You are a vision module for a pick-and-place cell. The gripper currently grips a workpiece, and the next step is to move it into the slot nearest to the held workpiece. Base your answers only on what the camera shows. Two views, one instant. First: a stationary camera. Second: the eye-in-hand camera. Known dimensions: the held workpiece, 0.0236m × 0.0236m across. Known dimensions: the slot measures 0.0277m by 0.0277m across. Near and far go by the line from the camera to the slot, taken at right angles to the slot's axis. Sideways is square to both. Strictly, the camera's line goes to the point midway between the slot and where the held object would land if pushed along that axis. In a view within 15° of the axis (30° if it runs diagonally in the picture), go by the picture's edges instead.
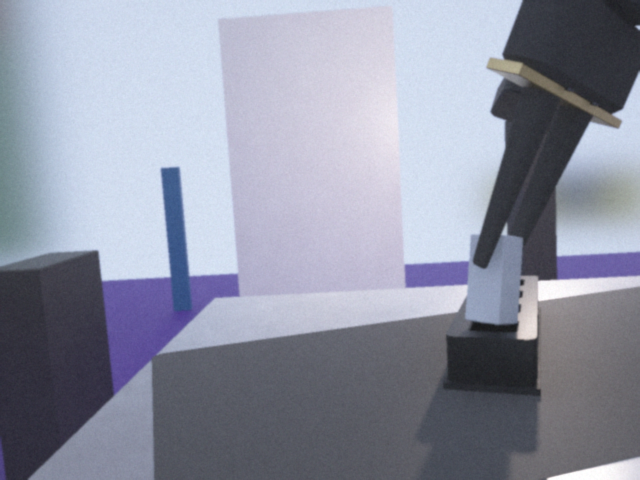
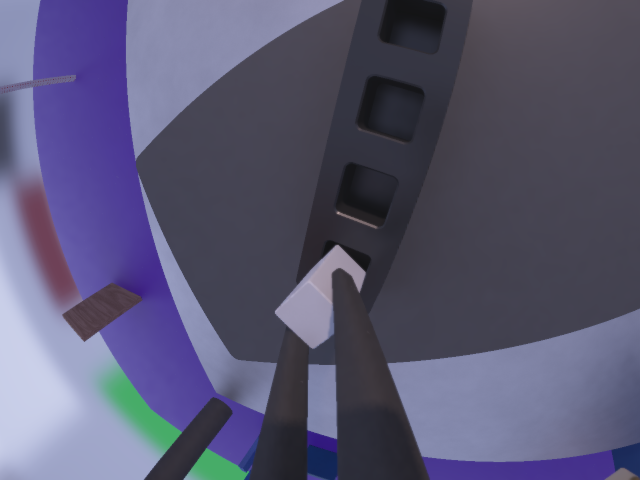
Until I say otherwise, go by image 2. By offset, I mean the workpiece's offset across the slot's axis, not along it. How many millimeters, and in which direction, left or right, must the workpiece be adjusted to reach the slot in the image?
1 mm, right
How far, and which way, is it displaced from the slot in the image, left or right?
1 mm left
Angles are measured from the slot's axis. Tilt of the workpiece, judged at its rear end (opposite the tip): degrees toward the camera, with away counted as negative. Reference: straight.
11.3°
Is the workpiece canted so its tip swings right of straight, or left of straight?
Left
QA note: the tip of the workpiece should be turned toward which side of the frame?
Right
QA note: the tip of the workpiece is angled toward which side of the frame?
Left
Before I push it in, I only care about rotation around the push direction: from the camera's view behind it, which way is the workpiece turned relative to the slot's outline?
Clockwise
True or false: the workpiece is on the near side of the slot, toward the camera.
False
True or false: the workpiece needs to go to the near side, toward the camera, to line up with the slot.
True
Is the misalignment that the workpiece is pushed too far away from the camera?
Yes
